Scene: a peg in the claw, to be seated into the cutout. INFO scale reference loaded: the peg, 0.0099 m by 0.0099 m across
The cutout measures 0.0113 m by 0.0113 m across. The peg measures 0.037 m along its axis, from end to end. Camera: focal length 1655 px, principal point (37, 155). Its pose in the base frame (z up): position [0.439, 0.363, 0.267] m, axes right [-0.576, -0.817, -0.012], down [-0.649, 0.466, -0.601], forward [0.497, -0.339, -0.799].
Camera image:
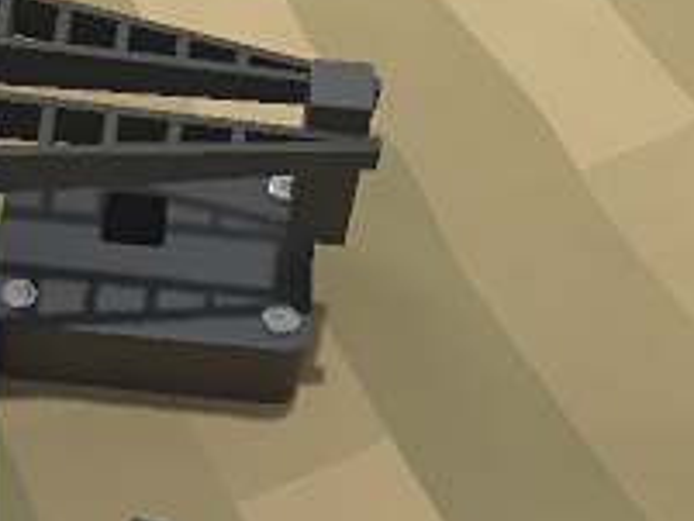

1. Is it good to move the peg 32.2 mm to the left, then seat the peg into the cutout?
Yes. It's already straight, so go ahead.
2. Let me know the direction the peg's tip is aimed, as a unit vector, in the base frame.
[-0.02, 0.01, -1.00]
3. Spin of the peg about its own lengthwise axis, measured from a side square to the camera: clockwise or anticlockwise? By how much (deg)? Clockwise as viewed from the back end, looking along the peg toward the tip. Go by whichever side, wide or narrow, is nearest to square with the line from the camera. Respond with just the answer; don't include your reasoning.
7 degrees anticlockwise
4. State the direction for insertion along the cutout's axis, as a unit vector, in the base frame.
[0.00, 0.00, -1.00]
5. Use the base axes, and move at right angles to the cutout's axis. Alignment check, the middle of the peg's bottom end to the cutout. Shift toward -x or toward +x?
+x
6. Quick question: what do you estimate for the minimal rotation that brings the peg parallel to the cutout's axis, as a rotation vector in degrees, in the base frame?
[0, -1, 0]
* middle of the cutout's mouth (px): (134, 218)
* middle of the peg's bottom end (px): (316, 221)
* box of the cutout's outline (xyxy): [100, 190, 167, 246]
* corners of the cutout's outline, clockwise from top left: (106, 190), (167, 195), (163, 246), (100, 240)
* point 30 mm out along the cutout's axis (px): (140, 115)
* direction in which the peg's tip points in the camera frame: [0.02, 0.62, 0.79]
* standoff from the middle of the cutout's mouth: 7.5 mm
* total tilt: 1 degree
